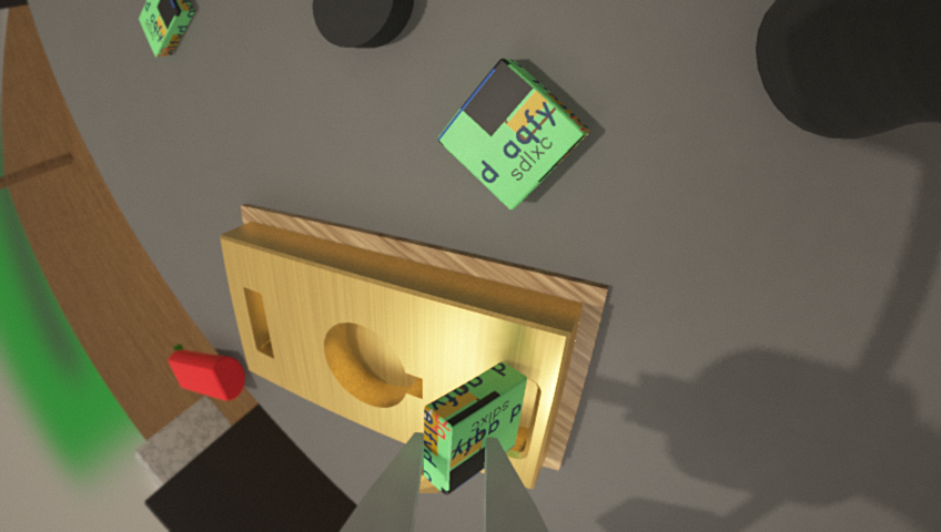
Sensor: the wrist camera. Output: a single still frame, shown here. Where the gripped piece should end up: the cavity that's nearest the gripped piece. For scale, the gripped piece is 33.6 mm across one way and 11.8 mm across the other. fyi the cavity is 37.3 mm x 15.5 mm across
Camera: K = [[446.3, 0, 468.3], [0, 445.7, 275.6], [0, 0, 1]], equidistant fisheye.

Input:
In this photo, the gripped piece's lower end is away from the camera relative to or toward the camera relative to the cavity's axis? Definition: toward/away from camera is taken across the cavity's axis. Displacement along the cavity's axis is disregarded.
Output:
toward
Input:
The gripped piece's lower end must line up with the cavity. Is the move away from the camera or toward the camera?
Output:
away
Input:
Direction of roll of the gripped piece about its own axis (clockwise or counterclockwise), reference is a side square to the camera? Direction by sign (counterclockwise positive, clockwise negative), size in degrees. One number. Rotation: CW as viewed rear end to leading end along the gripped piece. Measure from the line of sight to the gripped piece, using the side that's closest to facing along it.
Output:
+32.1
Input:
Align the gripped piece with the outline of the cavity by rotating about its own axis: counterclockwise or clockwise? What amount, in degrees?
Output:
0.0 degrees
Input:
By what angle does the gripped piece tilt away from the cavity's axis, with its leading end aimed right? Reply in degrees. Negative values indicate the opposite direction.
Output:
+21.3
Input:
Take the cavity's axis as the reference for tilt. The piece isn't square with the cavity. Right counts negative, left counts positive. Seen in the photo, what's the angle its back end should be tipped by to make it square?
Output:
-21.3°
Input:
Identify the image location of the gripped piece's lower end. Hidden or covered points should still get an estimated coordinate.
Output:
(508, 405)
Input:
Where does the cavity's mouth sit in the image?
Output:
(508, 418)
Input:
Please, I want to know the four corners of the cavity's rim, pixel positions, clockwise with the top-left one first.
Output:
(493, 373), (537, 385), (522, 457), (484, 445)
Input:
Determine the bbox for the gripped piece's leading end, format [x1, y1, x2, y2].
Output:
[493, 361, 527, 444]
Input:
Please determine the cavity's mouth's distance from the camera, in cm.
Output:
16.4 cm
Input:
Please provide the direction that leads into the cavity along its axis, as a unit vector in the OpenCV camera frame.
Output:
[0.40, -0.39, 0.83]
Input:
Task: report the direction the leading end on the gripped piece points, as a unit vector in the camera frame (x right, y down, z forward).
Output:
[0.71, -0.27, 0.65]
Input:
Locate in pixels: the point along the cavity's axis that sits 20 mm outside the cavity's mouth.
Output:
(488, 456)
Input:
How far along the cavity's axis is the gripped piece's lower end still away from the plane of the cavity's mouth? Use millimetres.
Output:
2.3 mm
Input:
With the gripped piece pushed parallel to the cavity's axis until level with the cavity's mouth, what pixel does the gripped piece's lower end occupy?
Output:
(511, 401)
